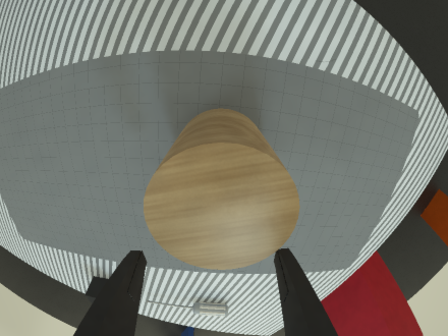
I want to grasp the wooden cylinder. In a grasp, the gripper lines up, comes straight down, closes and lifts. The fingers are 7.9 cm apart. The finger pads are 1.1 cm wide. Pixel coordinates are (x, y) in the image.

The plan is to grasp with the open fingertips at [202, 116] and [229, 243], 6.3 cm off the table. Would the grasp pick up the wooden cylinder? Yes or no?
Yes
